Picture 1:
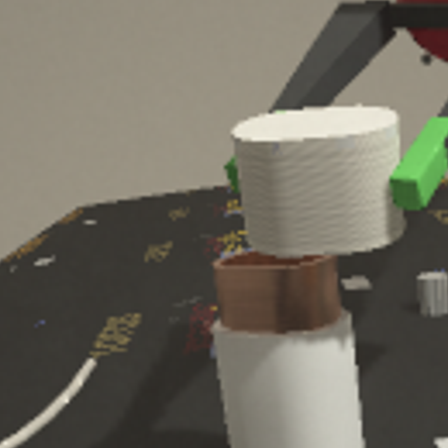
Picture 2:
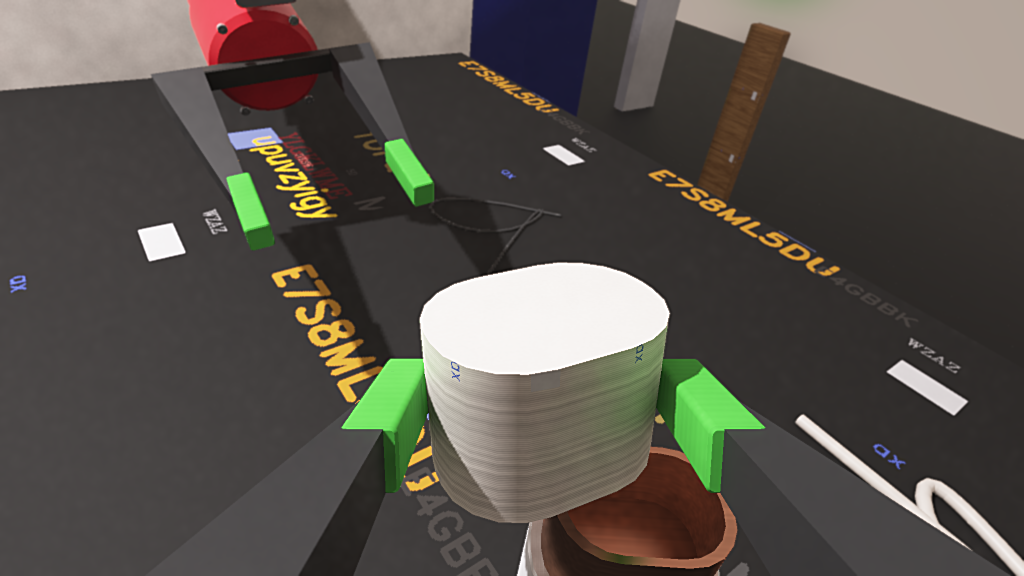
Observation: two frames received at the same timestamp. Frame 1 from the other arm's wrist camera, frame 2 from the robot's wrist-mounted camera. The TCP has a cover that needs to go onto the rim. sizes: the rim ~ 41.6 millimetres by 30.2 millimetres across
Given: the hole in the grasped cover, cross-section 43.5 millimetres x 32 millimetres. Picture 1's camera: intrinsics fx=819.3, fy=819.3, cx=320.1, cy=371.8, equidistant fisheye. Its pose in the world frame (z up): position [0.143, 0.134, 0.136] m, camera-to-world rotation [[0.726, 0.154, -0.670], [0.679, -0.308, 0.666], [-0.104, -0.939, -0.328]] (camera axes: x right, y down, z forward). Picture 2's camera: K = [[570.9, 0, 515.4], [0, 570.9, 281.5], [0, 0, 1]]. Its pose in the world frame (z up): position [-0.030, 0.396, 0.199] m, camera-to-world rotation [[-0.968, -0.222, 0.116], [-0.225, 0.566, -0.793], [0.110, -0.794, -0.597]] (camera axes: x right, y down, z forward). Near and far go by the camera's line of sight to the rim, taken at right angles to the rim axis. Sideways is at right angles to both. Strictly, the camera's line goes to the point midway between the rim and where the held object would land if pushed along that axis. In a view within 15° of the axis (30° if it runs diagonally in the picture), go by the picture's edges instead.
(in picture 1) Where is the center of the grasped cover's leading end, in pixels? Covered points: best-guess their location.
x=325, y=231
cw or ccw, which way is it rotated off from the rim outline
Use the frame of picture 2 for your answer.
ccw
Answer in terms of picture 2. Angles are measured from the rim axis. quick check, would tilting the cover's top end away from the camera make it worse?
yes
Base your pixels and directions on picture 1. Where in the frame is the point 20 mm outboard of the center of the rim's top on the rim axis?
x=265, y=198
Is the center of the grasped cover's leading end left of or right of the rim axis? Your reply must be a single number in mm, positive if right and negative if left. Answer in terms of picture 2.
-25.0
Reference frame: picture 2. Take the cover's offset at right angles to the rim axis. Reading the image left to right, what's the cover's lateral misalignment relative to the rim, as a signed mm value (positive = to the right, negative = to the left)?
-25.0 mm
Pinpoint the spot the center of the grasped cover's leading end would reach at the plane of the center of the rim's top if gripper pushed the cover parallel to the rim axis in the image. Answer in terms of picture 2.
x=536, y=471
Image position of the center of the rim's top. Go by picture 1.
x=273, y=257
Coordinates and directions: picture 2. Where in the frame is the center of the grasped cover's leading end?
x=541, y=444
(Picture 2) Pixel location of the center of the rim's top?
x=644, y=500
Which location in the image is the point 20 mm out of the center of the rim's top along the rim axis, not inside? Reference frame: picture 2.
x=667, y=445
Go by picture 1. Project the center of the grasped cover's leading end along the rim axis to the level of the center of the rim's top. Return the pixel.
x=329, y=262
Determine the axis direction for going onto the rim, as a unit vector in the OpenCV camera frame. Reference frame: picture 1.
[0.10, 0.94, 0.33]
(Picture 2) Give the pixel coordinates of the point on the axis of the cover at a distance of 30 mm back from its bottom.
x=545, y=330
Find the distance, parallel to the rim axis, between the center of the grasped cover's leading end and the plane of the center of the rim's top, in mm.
9.8 mm
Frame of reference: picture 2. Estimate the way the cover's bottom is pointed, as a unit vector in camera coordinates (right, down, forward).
[0.00, 0.89, 0.45]
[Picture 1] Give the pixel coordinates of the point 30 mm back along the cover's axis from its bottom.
x=316, y=137
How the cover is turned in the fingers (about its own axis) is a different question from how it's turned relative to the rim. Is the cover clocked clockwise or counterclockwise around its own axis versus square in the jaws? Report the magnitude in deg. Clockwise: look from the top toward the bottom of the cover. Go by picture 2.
counterclockwise, 25°
